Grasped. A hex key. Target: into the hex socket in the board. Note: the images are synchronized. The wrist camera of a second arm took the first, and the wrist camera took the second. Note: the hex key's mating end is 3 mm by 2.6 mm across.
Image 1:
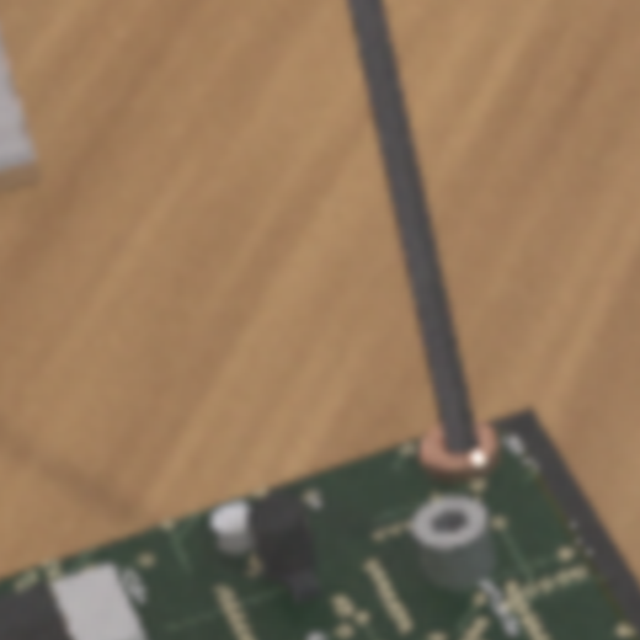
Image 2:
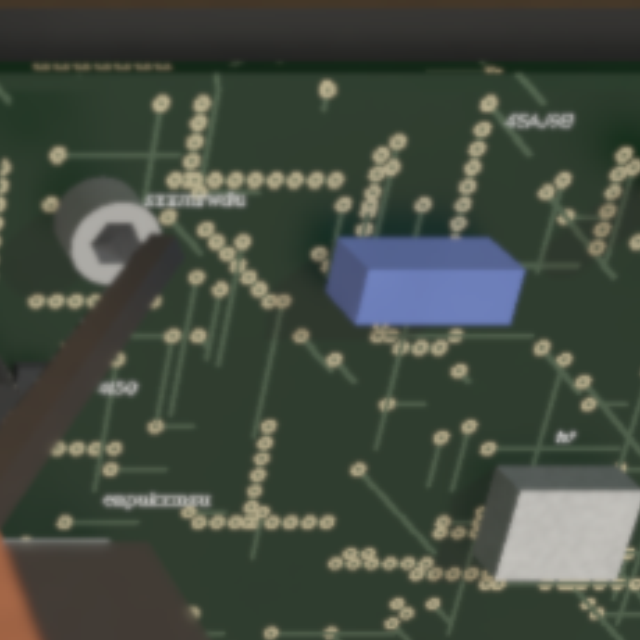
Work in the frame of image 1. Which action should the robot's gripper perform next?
Swing the hex key's rear end 29 degrees closer to the camera, pivoting on its tip. Shift the hex key 0.0024 m left. Then slide it straight in.
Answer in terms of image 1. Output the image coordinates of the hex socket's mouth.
[449, 521]
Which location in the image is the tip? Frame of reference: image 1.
[464, 452]
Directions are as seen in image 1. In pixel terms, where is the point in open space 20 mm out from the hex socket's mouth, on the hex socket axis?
[404, 327]
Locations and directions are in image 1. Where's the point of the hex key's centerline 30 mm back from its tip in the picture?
[382, 78]
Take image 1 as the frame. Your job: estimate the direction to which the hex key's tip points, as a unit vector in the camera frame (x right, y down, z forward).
[0.16, 0.94, 0.31]
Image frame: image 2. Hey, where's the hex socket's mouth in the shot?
[116, 243]
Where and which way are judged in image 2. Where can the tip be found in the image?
[160, 253]
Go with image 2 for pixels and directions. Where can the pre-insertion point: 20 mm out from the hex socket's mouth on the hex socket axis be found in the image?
[215, 380]
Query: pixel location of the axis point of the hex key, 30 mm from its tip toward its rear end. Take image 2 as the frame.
[49, 405]
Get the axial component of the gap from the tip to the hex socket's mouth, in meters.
0.0068 m
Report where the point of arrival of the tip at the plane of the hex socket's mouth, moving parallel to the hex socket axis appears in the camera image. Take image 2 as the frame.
[129, 211]
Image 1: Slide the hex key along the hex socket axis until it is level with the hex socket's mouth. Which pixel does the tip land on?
[478, 516]
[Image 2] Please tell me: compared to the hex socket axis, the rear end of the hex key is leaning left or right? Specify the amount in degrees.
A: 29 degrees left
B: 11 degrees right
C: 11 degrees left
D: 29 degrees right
A
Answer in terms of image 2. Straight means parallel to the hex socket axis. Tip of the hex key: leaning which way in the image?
Right
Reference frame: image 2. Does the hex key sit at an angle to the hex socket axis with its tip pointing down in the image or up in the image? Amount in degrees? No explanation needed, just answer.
down, 6 degrees
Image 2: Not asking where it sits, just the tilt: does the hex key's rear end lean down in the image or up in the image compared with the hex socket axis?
up
